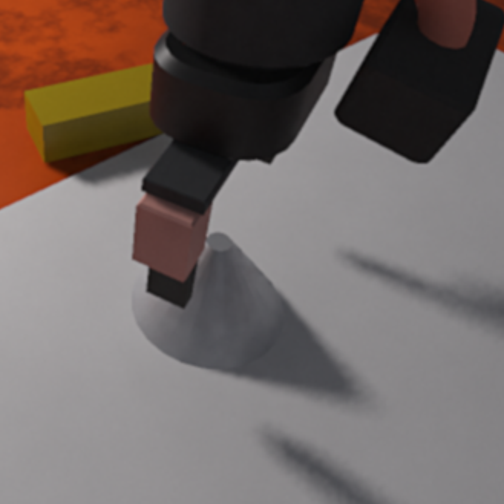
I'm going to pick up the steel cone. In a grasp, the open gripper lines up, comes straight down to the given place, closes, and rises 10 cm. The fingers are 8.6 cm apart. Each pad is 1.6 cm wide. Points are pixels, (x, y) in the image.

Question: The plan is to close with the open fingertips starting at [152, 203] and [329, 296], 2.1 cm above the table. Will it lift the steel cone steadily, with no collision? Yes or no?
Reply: No
